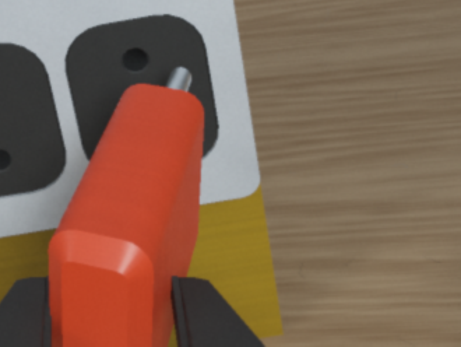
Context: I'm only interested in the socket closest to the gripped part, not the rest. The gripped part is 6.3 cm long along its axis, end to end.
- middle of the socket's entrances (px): (142, 98)
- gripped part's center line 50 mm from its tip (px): (117, 284)
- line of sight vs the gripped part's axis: 34.6 degrees
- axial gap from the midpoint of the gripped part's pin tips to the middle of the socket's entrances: 11.1 mm
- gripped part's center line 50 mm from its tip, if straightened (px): (214, 281)
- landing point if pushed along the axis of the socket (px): (174, 89)
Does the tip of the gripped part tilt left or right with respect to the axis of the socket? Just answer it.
right
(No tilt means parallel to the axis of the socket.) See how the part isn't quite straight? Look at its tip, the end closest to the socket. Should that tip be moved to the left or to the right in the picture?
Left
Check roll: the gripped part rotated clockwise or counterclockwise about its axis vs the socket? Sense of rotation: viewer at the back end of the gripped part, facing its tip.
clockwise
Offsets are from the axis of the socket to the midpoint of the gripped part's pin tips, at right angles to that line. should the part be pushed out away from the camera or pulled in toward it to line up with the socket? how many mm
pushed out away from the camera, 1.1 mm
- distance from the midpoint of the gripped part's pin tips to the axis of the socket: 7.4 mm
